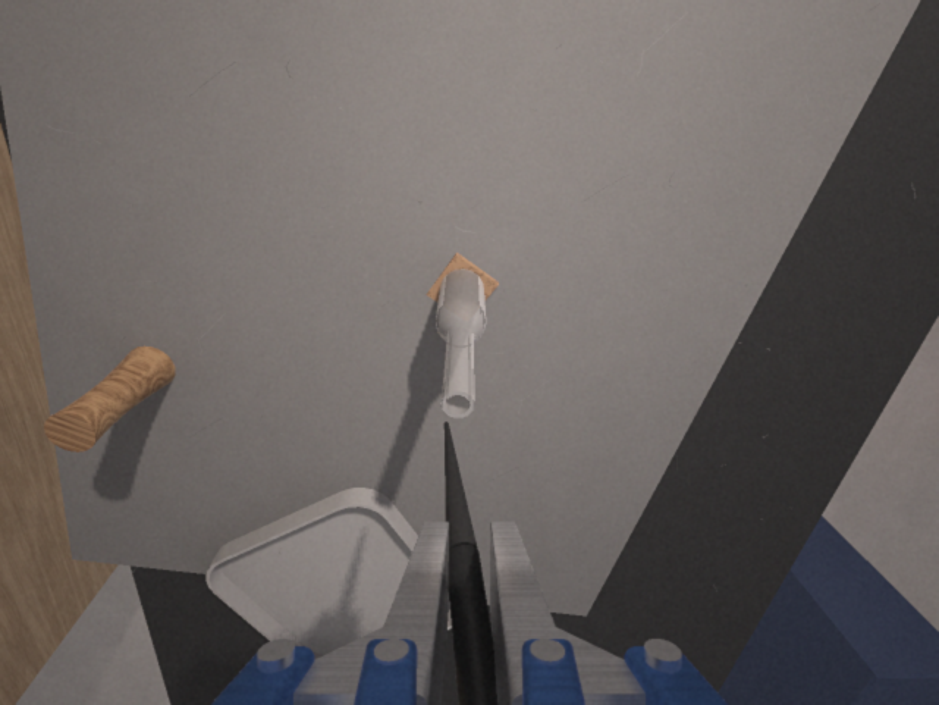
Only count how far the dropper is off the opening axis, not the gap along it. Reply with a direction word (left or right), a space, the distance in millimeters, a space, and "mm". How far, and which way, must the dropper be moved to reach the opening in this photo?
right 3.9 mm

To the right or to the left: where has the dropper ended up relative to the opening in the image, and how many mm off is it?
To the left, 3.9 mm

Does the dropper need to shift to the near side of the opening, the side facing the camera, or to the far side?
far

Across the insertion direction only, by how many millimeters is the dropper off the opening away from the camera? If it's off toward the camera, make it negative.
-3.2 mm

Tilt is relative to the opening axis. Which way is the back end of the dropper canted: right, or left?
It's canted right.
